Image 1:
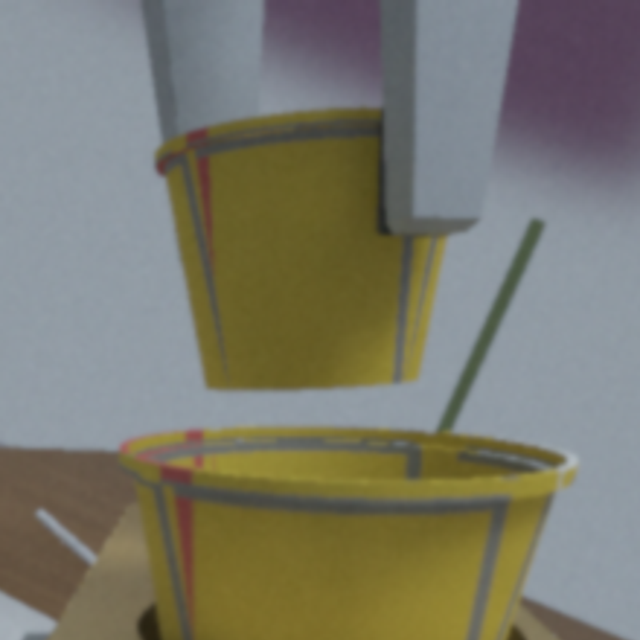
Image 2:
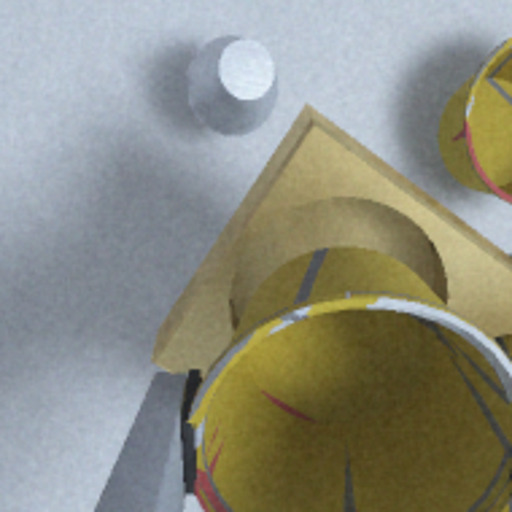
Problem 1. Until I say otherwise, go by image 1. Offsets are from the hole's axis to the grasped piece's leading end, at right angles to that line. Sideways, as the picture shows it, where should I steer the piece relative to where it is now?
Further left
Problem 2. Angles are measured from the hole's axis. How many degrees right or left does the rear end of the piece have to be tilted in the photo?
3° right.
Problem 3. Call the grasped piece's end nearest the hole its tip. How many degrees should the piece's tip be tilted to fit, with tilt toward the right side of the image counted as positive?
-3°
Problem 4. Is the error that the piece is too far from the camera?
Yes
